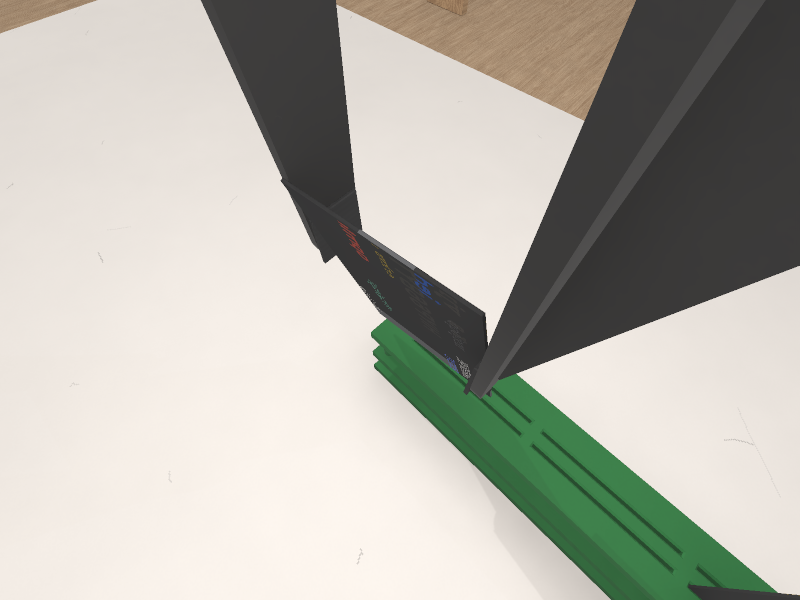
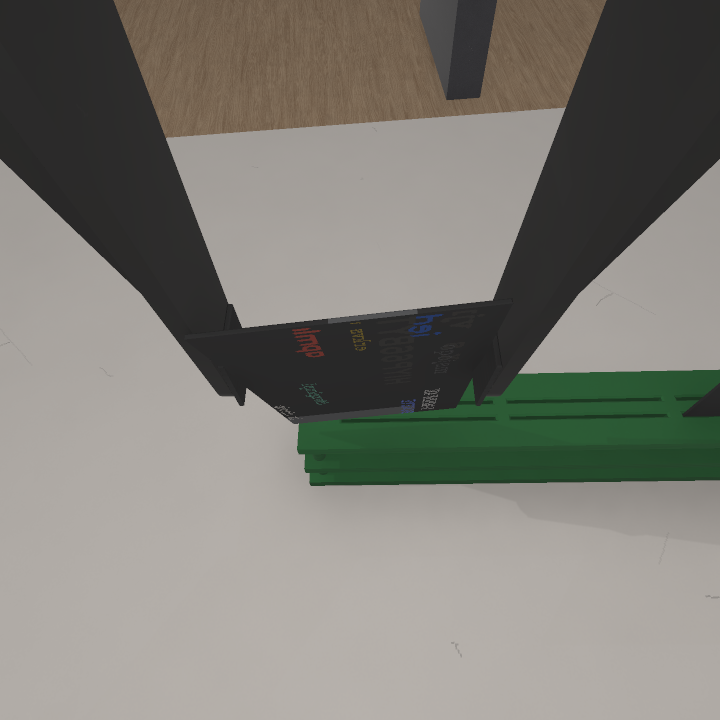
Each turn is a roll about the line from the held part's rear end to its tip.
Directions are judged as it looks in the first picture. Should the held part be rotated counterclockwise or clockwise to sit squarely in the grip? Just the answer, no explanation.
clockwise

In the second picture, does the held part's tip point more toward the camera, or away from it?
away

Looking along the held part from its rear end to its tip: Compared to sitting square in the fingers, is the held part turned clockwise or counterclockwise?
counterclockwise

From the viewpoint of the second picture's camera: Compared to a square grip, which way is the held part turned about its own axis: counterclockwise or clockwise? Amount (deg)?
5° counterclockwise
